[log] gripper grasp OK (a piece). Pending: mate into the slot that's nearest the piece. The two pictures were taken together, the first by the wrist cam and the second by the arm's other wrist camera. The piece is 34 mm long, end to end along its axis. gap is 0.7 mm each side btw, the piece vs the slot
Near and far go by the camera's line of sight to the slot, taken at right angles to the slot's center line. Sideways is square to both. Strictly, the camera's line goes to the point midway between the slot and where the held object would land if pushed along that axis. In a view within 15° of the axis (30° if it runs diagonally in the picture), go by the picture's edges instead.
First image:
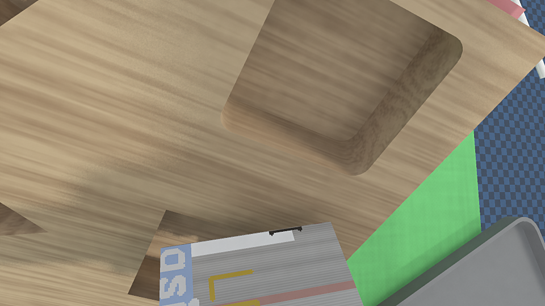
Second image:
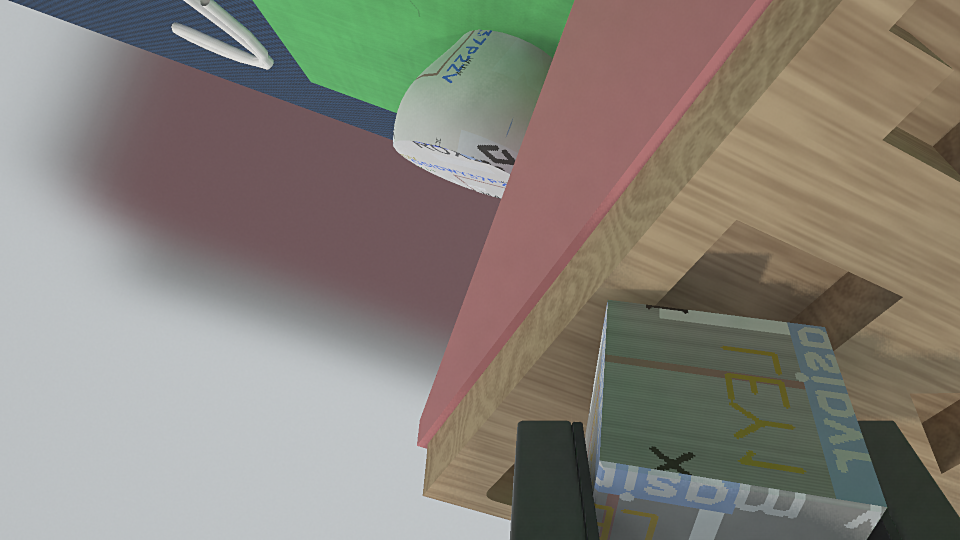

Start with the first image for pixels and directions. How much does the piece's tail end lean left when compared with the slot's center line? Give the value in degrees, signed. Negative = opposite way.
-10

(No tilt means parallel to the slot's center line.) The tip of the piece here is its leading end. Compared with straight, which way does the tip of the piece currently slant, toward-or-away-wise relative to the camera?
Toward the camera

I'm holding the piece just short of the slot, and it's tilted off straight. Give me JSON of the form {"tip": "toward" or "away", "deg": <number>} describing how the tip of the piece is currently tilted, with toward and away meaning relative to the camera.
{"tip": "toward", "deg": 4}

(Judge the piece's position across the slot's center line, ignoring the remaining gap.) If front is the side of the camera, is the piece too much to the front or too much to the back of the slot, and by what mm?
Too much to the front, 9 mm.

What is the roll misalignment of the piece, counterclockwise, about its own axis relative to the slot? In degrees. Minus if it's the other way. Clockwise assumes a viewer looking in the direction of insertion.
26

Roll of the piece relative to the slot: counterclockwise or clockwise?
counterclockwise

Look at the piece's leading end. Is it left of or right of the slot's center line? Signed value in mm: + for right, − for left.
9
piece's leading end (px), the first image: (250, 276)
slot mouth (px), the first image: (213, 273)
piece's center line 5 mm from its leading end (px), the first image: (253, 297)
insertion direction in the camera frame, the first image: [-0.03, -0.60, 0.80]
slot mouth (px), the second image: (748, 327)
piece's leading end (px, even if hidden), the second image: (692, 383)
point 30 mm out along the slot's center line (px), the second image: (806, 478)
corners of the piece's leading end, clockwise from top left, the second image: (610, 300), (819, 327), (764, 457), (588, 429)
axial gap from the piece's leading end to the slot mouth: 7 mm
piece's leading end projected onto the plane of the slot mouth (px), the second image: (684, 355)
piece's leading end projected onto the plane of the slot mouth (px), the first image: (250, 253)
